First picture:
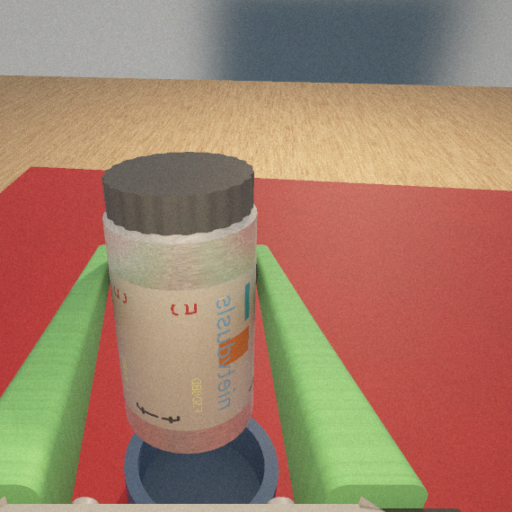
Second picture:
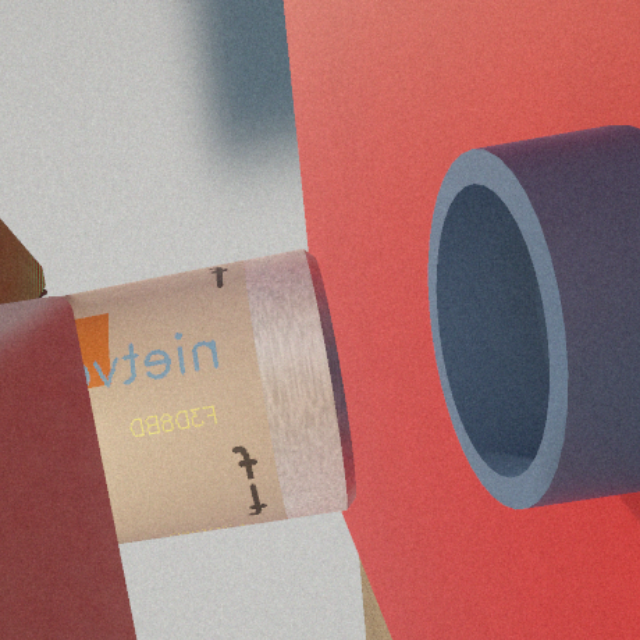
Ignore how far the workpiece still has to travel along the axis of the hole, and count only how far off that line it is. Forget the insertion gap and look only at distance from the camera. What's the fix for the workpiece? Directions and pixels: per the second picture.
Move it toward the camera.
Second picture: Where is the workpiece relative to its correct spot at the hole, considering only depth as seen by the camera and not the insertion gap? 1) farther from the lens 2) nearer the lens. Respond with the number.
1
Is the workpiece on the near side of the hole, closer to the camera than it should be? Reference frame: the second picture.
No
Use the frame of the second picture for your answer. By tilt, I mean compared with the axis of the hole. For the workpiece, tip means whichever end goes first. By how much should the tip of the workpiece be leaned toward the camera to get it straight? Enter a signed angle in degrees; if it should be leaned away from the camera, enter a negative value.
-5°
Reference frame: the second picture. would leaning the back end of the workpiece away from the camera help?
no
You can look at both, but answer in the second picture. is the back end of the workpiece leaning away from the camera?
yes
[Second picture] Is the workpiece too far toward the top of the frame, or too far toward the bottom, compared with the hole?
Too far toward the bottom
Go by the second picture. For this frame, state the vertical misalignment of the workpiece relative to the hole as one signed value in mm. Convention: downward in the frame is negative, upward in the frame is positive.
-3.9 mm
